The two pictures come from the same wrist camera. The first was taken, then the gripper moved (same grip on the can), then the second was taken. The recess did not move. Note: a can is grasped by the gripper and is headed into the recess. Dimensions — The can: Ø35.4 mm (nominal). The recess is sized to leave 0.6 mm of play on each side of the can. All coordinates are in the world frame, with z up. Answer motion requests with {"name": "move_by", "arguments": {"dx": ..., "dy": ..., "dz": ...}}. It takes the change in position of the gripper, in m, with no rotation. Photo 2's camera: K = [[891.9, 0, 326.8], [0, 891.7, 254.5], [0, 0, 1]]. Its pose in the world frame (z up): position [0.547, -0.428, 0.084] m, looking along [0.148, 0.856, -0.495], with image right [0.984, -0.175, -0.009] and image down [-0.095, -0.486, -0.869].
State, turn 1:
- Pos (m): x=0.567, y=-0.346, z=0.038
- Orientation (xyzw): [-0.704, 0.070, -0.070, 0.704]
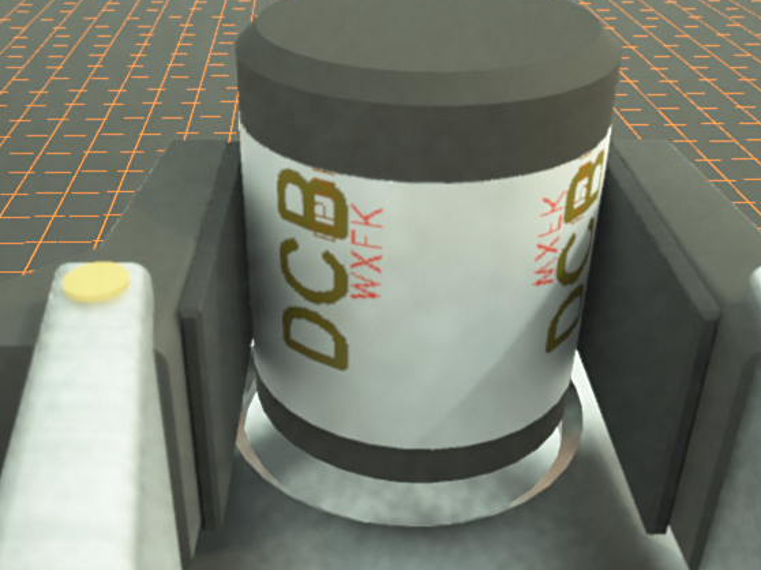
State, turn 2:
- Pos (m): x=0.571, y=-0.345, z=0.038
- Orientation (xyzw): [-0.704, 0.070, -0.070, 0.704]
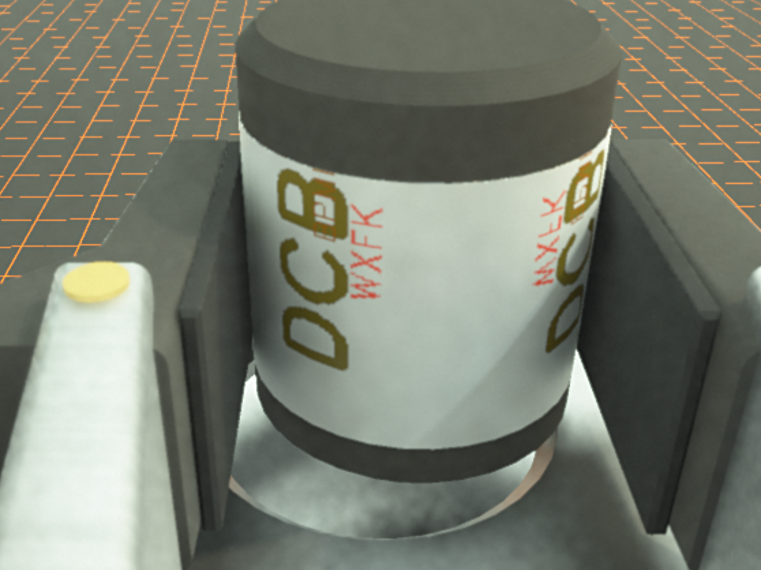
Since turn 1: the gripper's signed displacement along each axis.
x=0.004, y=0.001, z=0.000

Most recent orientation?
[-0.704, 0.070, -0.070, 0.704]
